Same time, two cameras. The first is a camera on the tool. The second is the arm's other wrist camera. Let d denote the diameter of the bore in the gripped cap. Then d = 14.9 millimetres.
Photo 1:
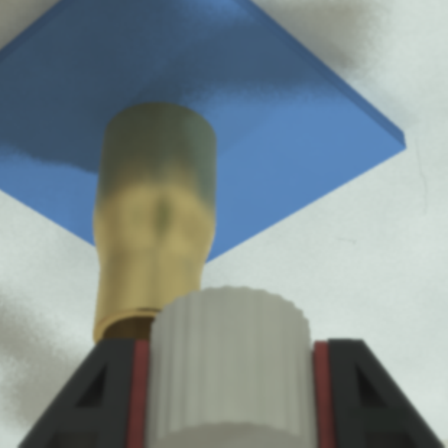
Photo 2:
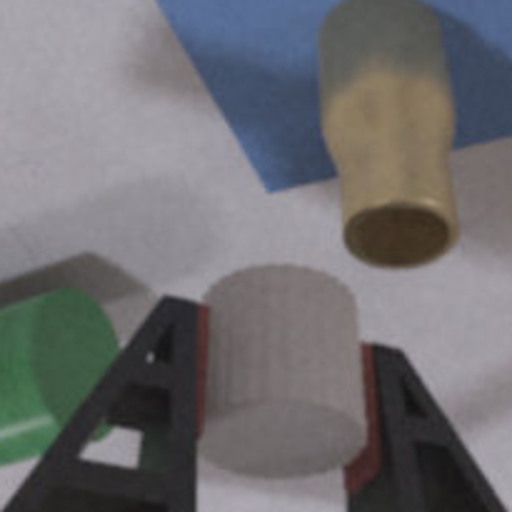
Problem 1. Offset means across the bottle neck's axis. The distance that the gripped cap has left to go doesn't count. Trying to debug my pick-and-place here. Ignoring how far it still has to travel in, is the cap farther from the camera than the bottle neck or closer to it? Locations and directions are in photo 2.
Farther
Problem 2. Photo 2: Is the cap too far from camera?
Yes
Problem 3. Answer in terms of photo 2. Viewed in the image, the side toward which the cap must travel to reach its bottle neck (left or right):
Right
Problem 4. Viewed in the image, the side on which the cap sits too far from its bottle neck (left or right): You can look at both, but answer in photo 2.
Left
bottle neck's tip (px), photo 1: (145, 340)
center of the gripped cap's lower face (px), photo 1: (230, 332)
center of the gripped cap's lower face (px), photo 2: (278, 309)
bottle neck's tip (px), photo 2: (401, 237)
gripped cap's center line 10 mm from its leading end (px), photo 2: (278, 385)
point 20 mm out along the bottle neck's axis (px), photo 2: (418, 389)
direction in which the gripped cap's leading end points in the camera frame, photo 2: [0.00, -0.69, 0.72]
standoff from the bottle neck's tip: 0.61 cm
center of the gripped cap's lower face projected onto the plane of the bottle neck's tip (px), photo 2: (278, 267)
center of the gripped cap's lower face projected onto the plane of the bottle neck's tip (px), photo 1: (230, 289)
